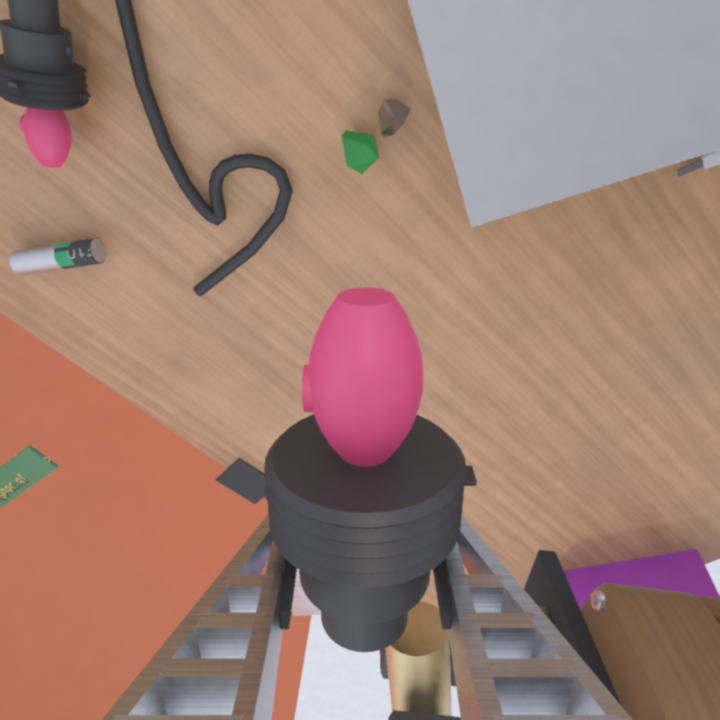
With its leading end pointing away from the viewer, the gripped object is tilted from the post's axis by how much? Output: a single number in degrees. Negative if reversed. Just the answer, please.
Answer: 0

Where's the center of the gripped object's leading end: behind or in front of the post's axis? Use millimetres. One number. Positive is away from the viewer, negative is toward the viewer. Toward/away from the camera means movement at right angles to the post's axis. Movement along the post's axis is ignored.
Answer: -2.2

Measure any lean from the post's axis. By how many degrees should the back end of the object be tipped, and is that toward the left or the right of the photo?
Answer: 5°, toward the left.

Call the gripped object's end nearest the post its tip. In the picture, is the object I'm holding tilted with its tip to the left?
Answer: Yes

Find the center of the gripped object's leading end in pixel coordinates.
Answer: [364, 614]

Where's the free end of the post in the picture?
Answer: [416, 627]

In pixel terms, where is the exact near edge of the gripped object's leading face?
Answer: [366, 653]

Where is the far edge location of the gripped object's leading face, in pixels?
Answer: [363, 581]

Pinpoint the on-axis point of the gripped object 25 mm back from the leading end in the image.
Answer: [364, 524]

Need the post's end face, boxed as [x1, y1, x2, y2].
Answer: [383, 600, 449, 656]

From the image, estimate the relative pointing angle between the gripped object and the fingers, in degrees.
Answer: 90

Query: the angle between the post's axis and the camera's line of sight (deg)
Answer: 40

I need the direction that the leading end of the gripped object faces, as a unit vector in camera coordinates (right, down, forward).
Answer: [0.00, 0.91, 0.42]

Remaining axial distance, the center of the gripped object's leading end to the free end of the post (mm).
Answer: 7.8 mm

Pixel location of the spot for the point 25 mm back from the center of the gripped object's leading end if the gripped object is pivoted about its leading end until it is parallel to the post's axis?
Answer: [353, 524]

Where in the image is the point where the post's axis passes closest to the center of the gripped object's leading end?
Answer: [414, 602]

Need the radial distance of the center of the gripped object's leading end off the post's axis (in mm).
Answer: 11.3
